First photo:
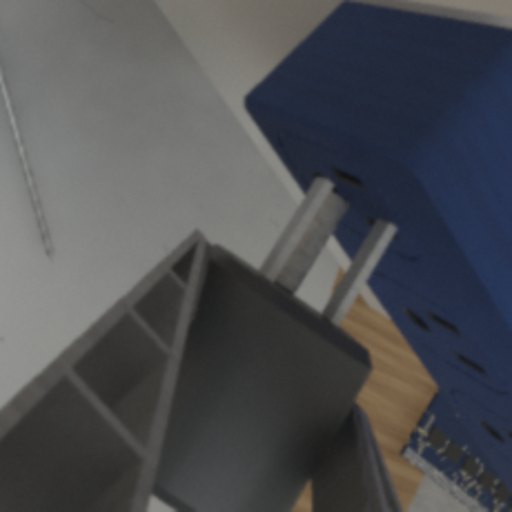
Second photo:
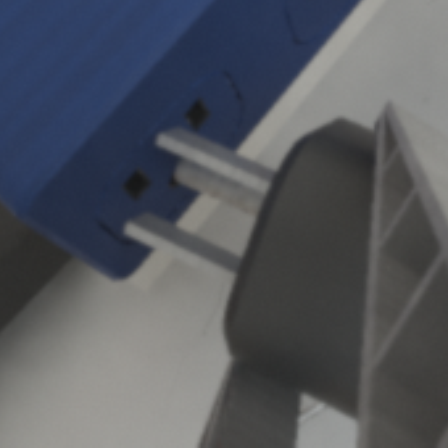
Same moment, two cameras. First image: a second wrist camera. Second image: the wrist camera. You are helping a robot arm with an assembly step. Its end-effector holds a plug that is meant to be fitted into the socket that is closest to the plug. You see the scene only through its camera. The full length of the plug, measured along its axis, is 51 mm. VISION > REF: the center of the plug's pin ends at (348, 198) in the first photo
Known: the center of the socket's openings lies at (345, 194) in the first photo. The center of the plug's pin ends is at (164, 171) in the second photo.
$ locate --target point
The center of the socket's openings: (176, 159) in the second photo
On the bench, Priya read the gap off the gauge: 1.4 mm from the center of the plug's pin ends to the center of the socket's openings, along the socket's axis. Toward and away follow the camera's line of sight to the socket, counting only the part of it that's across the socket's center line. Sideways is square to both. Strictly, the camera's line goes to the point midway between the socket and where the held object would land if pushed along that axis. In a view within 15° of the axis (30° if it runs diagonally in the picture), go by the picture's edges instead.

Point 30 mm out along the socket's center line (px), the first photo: (227, 325)
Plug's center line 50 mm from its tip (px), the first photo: (181, 470)
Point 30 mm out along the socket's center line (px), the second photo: (329, 292)
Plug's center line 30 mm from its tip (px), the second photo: (352, 258)
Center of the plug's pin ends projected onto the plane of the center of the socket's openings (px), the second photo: (157, 164)
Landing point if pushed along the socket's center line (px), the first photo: (354, 192)

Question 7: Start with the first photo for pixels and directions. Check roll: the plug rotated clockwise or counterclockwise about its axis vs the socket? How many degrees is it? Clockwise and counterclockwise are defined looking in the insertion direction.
Counterclockwise, 26°

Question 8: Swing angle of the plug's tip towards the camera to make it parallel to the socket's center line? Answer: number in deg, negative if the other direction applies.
-11

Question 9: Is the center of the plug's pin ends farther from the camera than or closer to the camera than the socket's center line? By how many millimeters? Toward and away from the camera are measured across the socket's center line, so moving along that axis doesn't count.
Closer, 4.8 mm

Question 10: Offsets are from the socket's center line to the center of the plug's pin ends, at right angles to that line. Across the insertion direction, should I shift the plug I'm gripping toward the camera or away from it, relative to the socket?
I should shift it away from the camera.

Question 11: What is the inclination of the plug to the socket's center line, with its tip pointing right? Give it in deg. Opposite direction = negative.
-10

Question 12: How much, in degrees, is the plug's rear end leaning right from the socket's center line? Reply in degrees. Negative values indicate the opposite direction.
+10

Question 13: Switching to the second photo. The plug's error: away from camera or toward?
Toward the camera.

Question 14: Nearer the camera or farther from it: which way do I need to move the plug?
Farther from it.

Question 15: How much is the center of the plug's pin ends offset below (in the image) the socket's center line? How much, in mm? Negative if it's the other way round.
+2.3

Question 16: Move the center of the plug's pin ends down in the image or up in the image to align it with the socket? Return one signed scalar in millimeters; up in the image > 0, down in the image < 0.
+2.3
